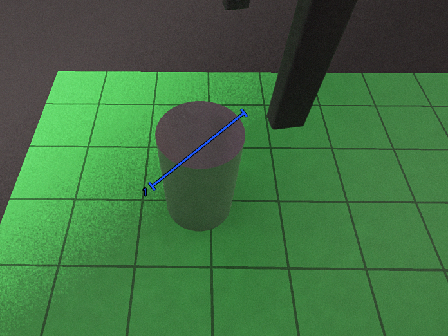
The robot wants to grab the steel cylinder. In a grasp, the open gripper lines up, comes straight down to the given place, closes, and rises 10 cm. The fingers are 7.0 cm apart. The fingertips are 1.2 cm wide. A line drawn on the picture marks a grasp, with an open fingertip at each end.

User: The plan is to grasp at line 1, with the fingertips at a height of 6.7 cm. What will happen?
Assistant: It's held firmly, and lifts cleanly.
